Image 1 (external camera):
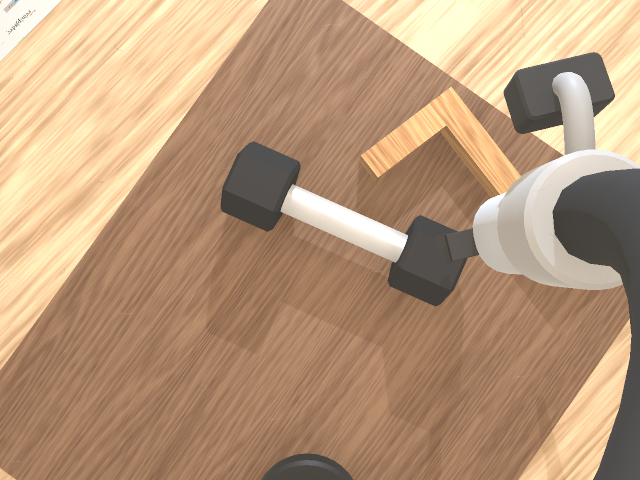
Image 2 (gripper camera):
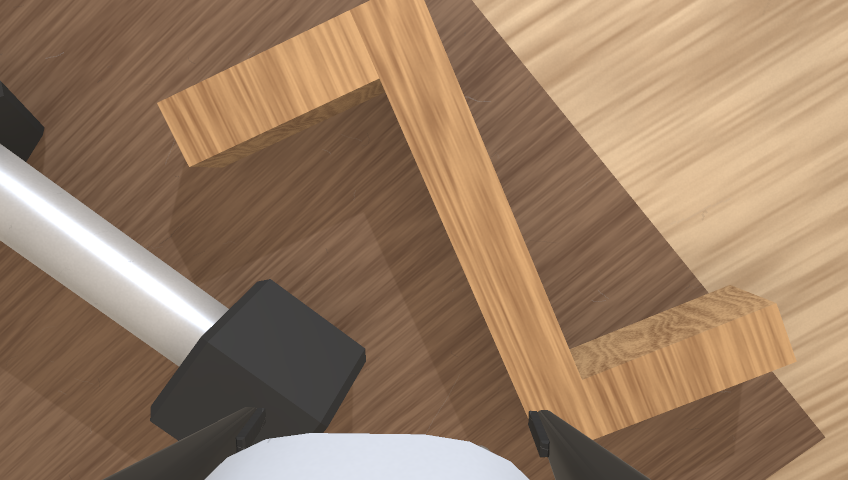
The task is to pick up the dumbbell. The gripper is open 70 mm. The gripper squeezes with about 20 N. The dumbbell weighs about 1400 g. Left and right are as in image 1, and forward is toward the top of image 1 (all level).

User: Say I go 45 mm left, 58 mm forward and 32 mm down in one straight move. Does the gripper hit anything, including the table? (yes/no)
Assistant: no
